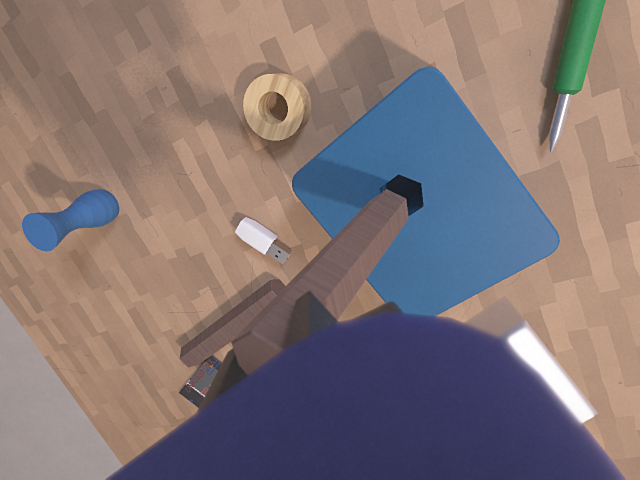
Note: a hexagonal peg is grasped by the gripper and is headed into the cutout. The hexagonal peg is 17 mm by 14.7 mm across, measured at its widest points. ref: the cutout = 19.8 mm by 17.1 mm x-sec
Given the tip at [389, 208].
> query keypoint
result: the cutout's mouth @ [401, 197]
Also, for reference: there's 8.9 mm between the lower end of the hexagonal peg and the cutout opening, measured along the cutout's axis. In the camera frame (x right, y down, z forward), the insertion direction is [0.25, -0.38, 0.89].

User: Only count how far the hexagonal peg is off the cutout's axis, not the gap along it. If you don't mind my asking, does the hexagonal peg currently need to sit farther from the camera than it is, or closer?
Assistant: closer
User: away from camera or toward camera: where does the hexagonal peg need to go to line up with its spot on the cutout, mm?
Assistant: toward camera, 3.1 mm
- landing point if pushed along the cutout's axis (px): [391, 202]
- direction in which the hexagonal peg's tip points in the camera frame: [0.44, -0.42, 0.79]
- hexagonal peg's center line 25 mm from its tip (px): [368, 234]
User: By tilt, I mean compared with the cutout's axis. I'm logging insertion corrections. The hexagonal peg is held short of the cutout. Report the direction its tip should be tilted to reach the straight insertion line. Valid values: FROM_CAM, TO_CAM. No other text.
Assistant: FROM_CAM
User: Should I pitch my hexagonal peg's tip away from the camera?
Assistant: Yes.
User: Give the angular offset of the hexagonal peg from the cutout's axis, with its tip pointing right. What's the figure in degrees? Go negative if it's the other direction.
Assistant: 11
